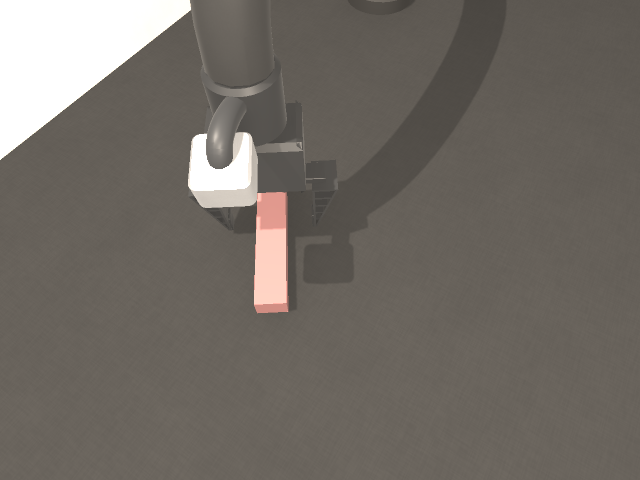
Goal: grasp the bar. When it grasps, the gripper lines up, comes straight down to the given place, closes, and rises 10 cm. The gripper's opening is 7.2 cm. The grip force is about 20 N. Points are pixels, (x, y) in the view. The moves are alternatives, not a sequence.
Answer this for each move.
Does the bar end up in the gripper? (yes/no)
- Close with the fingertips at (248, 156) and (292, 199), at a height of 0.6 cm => no
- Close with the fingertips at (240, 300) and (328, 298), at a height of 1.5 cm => yes
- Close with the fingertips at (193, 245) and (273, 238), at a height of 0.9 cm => no
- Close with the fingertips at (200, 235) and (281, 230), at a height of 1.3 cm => no
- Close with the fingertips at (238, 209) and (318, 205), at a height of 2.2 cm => no
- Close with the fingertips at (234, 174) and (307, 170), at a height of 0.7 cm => no
